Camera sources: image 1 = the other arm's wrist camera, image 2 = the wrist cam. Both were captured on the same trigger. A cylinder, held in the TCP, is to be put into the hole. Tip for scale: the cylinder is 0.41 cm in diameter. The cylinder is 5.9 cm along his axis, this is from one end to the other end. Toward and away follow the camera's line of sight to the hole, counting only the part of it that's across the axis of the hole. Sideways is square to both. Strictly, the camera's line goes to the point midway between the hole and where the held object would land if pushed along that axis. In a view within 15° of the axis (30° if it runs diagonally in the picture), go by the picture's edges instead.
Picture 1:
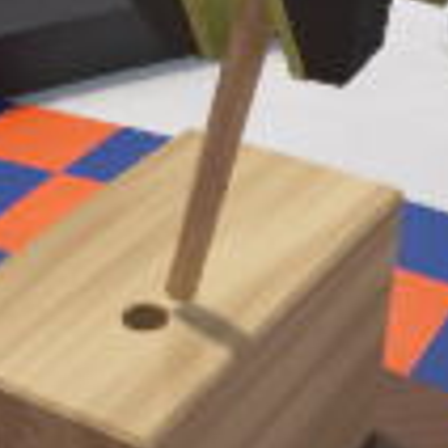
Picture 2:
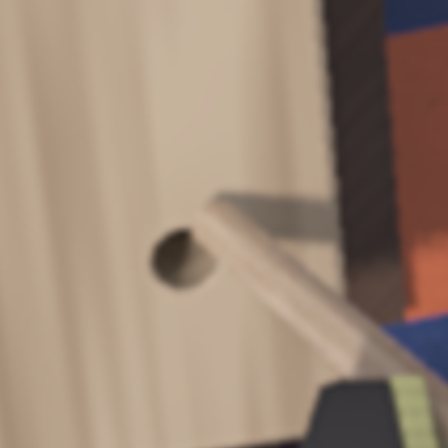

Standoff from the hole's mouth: 2.4 mm
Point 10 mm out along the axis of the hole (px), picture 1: [141, 248]
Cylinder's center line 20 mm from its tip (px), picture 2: [332, 326]
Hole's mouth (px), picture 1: [145, 316]
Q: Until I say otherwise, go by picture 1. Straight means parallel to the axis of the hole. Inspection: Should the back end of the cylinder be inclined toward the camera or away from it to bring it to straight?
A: The back end should be inclined 11° away from the camera.
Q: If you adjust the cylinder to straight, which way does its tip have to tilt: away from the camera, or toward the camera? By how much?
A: Toward the camera, 11 degrees
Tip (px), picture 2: [214, 223]
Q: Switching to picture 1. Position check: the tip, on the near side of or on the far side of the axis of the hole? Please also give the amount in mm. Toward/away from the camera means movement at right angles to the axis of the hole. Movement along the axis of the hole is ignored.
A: 1.9 mm to the far side
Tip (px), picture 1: [180, 290]
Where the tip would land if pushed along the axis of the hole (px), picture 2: [209, 211]
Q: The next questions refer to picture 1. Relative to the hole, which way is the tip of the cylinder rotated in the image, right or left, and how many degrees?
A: Left, 11 degrees
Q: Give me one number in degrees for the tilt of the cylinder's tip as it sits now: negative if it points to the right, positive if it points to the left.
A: +11°
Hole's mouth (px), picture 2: [185, 260]
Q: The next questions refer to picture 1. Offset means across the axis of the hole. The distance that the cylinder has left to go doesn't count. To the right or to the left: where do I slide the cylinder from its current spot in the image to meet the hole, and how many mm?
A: To the left, 4.4 mm
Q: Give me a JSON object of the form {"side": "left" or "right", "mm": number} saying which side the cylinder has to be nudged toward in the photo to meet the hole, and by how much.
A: {"side": "left", "mm": 4.4}
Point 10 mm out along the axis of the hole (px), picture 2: [205, 313]
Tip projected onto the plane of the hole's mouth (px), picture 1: [180, 305]
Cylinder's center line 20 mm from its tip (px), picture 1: [214, 165]
